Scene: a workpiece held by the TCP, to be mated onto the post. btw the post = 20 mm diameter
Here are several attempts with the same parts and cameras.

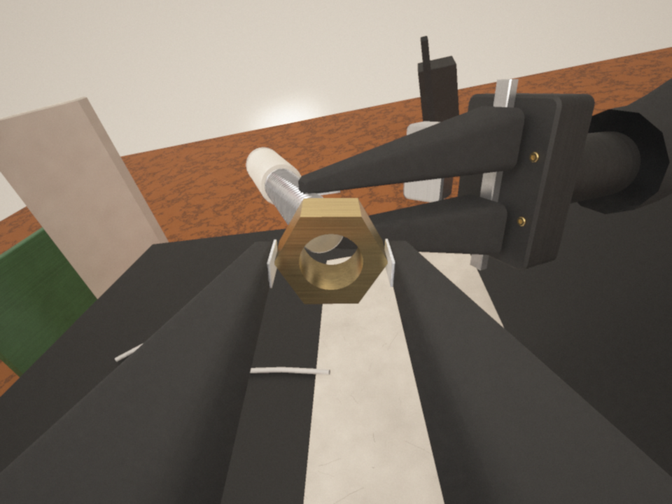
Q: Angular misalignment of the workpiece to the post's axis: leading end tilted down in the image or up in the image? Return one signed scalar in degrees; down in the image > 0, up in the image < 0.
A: -4
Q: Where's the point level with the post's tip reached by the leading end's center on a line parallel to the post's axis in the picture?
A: (322, 230)
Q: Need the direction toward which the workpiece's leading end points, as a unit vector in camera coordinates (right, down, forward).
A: [-0.01, -0.47, 0.88]

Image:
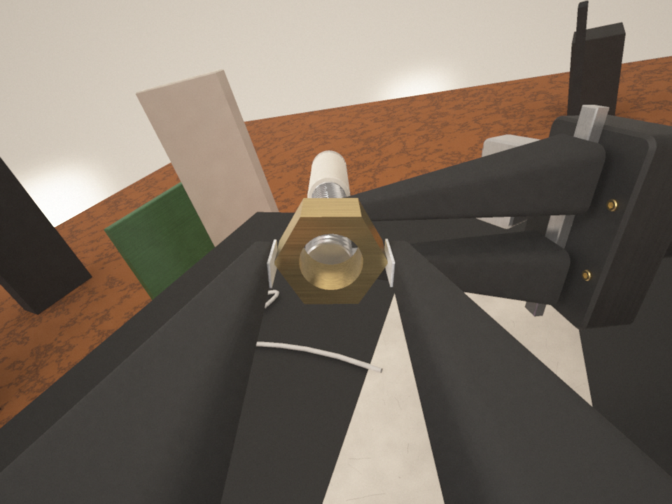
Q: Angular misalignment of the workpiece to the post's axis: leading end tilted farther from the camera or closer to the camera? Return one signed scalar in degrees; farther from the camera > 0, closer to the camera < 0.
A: 0
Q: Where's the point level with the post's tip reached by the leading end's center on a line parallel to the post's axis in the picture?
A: (330, 235)
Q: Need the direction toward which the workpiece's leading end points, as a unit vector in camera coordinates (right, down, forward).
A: [-0.01, -0.47, 0.88]

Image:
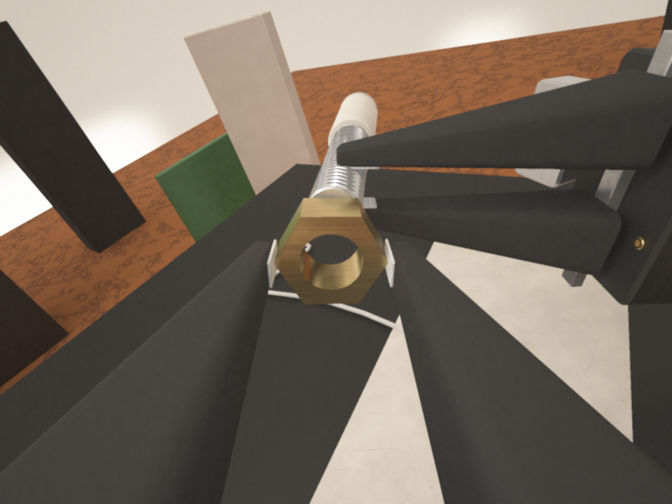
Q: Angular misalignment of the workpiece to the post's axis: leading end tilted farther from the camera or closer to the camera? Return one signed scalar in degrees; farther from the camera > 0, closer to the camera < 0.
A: 8
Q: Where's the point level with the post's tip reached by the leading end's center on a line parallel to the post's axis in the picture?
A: (332, 235)
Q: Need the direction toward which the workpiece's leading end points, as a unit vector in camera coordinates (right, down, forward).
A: [-0.01, -0.47, 0.88]
